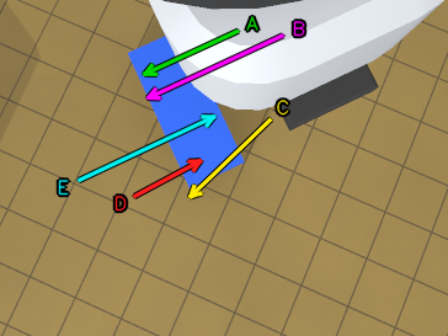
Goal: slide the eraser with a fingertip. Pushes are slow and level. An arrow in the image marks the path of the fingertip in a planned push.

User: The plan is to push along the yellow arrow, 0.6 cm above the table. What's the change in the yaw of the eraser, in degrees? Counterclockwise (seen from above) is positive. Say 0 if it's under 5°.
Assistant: -37
